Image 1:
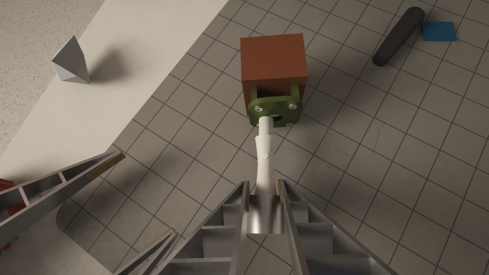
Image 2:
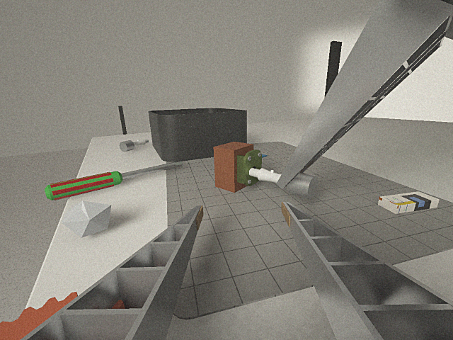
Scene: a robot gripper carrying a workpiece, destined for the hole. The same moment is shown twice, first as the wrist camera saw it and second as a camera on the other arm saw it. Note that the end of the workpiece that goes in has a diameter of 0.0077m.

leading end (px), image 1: (266, 118)
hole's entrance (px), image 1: (274, 117)
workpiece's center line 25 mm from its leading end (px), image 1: (265, 162)
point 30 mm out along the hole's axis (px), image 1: (278, 171)
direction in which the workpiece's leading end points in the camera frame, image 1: [0.03, -0.94, 0.34]
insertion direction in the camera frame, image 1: [-0.03, -0.94, 0.34]
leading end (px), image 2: (251, 171)
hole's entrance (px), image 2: (253, 170)
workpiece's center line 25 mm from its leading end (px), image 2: (274, 177)
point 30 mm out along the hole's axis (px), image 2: (282, 176)
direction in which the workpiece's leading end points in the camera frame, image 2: [-0.72, -0.19, 0.67]
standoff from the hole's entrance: 0.3 mm
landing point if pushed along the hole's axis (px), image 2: (251, 171)
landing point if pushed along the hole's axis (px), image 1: (266, 118)

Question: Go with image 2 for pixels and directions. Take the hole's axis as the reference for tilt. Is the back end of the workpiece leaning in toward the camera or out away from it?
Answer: toward

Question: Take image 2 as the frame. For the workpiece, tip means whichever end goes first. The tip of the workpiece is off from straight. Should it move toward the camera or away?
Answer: toward

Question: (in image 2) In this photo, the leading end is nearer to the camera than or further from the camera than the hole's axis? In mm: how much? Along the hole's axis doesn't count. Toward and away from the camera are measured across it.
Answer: 4.6 mm nearer

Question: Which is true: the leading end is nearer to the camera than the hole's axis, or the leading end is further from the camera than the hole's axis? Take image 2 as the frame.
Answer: nearer
